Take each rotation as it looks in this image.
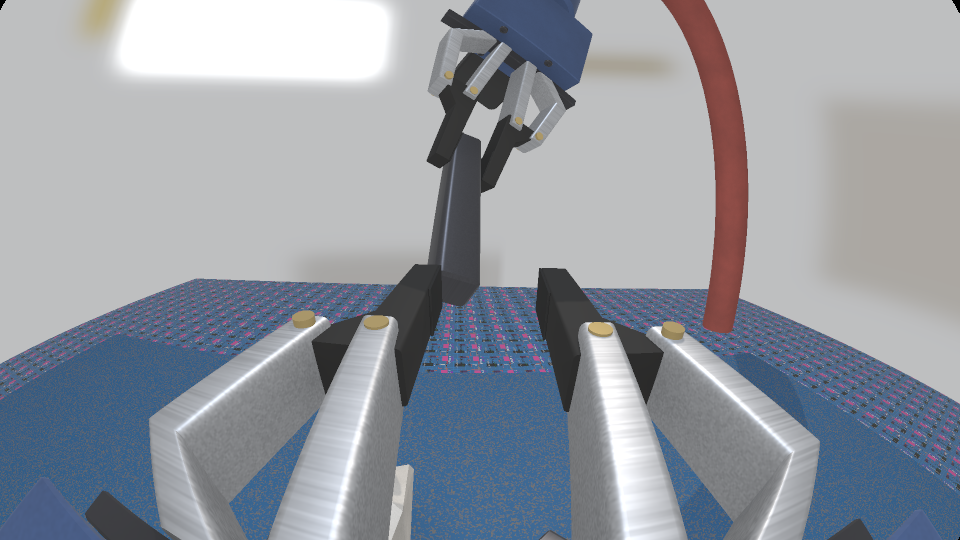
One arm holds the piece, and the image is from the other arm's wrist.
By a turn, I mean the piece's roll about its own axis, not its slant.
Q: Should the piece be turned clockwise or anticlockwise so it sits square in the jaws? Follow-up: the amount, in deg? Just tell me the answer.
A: Clockwise, 11.5°
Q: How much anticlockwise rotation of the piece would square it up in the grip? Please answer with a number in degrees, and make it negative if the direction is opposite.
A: -11.5
